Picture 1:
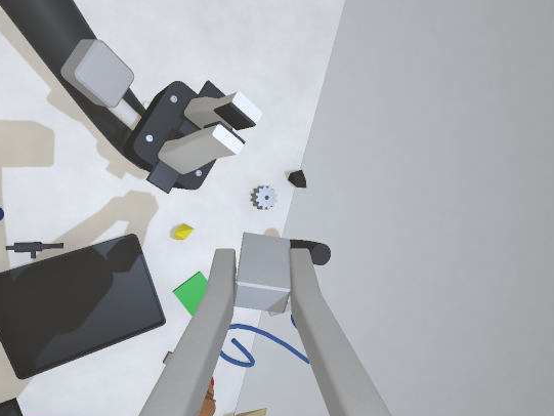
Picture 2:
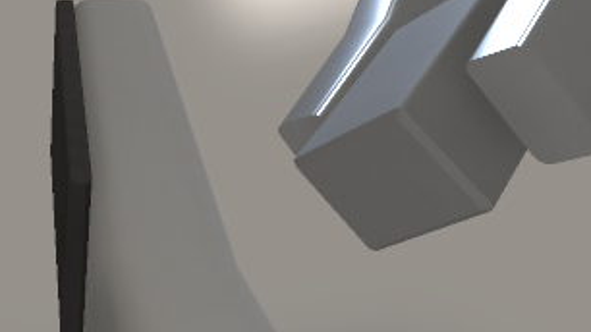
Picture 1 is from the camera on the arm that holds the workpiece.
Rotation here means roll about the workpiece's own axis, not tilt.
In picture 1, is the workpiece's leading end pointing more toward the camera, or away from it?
Away
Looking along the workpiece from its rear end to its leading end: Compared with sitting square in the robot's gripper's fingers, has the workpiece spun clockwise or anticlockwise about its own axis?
Clockwise
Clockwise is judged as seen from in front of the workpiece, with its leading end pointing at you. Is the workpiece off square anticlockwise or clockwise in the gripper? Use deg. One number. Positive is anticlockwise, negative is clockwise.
8
